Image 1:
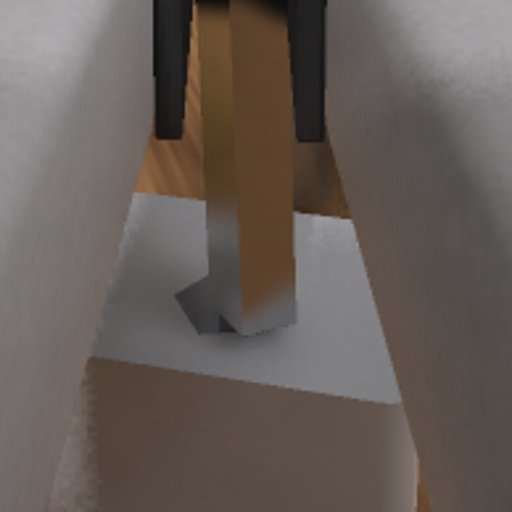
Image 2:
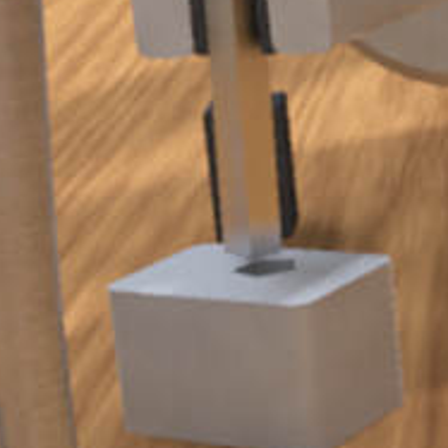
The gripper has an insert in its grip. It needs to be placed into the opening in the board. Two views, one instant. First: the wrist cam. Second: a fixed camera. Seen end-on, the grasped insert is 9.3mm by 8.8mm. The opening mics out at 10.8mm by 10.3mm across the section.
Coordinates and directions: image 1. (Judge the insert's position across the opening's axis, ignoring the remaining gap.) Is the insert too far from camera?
No
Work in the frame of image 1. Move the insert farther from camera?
Yes
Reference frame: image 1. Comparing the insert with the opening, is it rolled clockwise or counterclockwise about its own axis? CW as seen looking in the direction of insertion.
counterclockwise
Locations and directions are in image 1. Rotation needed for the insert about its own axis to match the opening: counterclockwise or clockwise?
clockwise
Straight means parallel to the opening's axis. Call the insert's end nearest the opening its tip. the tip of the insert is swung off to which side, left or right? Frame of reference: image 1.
right
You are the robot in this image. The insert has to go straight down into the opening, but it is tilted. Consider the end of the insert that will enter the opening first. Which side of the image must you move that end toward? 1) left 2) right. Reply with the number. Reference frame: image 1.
1
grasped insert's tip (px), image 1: [257, 307]
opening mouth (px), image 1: [225, 302]
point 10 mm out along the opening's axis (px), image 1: [225, 218]
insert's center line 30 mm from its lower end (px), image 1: [247, 39]
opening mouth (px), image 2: [266, 267]
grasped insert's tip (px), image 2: [253, 250]
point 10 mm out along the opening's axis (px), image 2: [260, 207]
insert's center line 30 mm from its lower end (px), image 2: [240, 67]
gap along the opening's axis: 1.9 mm
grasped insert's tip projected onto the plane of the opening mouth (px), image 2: [255, 261]
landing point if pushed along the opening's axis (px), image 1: [257, 323]
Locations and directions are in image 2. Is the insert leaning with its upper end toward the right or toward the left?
Its upper end is leaning toward the right.
